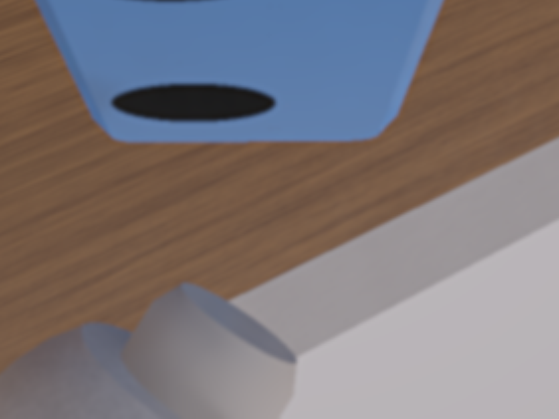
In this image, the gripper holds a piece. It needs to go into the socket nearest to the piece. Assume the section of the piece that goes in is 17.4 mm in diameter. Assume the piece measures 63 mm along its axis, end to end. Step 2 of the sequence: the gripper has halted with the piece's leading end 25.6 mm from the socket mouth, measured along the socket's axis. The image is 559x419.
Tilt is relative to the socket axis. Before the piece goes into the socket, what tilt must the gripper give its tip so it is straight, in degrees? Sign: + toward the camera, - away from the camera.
-17°
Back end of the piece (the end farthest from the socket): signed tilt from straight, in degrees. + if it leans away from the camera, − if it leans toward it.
17°
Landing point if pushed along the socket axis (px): (237, 82)
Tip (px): (238, 322)
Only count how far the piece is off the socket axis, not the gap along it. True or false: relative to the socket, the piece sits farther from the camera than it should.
False
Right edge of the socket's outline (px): (276, 103)
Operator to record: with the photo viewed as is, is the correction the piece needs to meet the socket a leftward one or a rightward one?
Leftward
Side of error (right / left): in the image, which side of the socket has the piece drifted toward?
Right
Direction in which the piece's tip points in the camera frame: [0.54, -0.84, 0.05]
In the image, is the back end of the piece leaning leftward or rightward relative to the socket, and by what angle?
Leftward, 33°
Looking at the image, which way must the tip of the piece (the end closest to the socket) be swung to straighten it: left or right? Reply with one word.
left
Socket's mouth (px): (193, 103)
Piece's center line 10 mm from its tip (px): (187, 404)
